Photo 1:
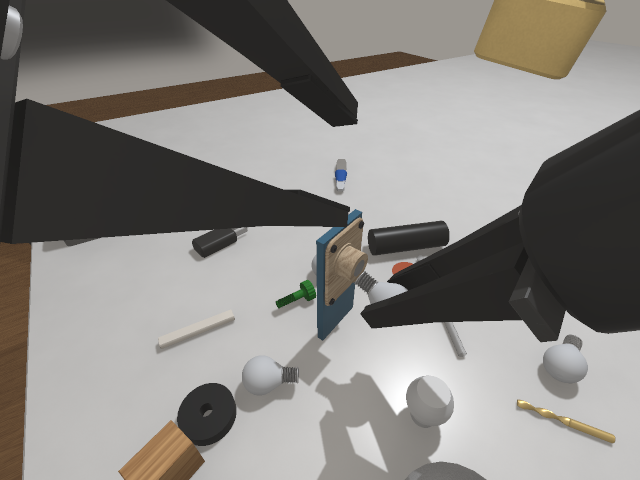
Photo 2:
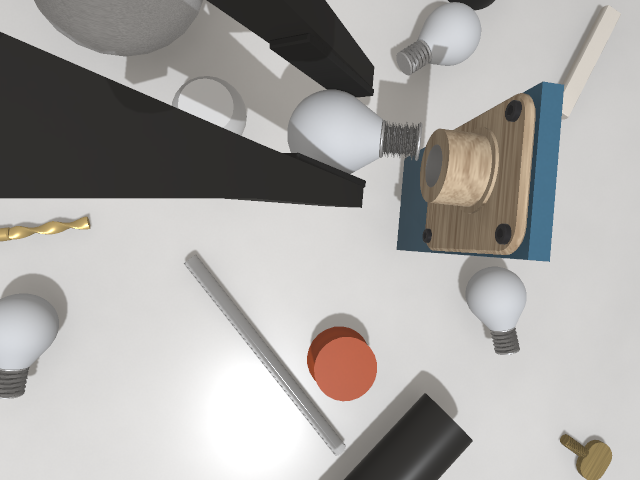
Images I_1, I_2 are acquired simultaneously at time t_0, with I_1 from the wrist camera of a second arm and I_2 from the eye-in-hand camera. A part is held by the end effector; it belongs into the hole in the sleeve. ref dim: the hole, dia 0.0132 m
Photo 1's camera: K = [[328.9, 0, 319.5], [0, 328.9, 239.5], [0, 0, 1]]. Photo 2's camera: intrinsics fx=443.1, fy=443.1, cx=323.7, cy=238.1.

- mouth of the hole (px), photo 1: [359, 268]
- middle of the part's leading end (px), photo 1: [359, 277]
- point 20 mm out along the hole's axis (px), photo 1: [384, 281]
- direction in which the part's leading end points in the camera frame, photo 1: [-0.74, -0.61, 0.29]
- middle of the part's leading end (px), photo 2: [419, 141]
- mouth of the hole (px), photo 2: [433, 166]
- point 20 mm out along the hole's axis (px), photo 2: [370, 158]
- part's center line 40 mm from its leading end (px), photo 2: [293, 132]
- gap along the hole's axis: 5 mm
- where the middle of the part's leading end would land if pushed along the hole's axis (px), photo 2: [435, 143]
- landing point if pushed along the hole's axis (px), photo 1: [353, 274]
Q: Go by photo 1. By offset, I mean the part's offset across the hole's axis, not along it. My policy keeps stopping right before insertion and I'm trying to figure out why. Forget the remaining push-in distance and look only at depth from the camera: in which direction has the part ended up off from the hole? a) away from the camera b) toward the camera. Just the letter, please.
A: b
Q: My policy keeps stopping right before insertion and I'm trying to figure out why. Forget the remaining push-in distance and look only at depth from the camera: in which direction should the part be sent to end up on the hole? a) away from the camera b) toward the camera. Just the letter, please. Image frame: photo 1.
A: a
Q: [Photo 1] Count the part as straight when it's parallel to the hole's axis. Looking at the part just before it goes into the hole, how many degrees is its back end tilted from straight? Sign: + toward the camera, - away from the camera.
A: -12°
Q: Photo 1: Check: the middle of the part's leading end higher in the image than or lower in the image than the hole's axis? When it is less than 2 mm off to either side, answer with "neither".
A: lower
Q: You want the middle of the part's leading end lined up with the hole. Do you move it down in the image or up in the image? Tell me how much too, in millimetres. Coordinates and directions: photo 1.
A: up, 5 mm
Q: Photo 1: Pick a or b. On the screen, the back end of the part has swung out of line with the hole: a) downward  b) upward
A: a
